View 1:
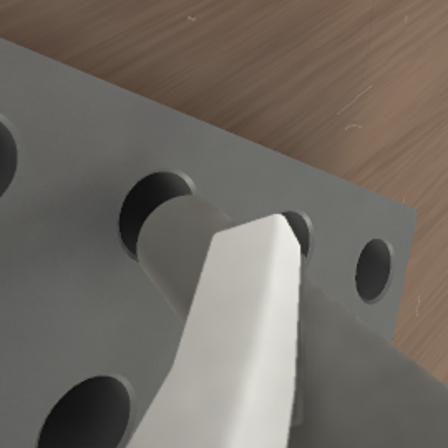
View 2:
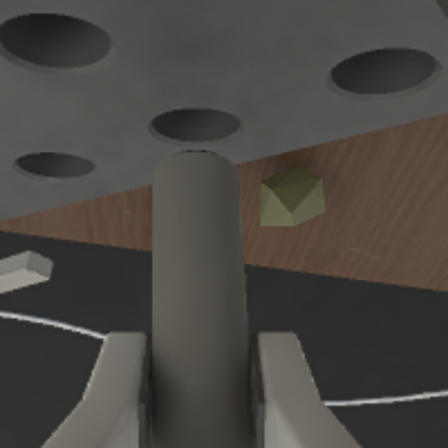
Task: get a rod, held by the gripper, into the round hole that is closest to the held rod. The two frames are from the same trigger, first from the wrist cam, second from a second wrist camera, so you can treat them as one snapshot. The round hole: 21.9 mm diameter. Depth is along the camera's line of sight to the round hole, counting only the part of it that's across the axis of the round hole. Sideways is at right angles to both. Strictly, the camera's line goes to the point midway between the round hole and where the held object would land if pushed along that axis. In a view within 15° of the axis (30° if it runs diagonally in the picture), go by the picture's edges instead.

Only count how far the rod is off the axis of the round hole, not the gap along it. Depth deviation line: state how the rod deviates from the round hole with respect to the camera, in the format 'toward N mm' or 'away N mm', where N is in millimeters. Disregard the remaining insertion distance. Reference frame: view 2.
toward 4 mm
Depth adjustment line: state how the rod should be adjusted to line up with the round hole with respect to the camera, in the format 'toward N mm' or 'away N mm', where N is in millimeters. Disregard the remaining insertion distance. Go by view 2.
away 4 mm
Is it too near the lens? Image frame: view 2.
Yes
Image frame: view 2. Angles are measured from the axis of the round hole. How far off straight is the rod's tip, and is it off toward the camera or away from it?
14.8°, away from the camera
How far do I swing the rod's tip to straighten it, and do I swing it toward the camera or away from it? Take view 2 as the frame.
14.8°, toward the camera
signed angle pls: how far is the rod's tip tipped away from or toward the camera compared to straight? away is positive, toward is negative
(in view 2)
+14.8°
